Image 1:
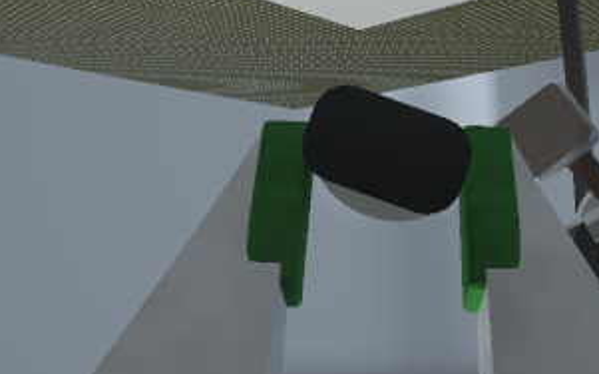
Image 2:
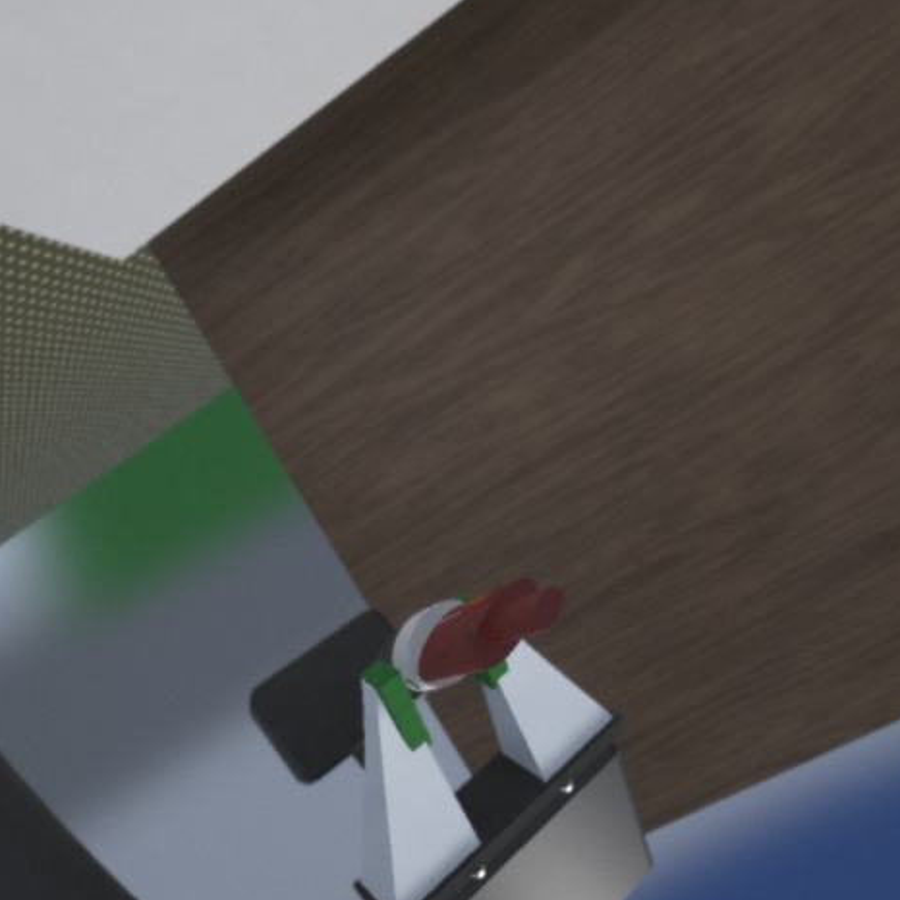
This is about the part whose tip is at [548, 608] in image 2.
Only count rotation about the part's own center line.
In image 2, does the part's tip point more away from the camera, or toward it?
Toward
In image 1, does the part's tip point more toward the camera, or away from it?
Away
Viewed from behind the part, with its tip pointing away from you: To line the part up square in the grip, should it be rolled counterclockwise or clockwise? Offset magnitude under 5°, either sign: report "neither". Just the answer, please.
Counterclockwise
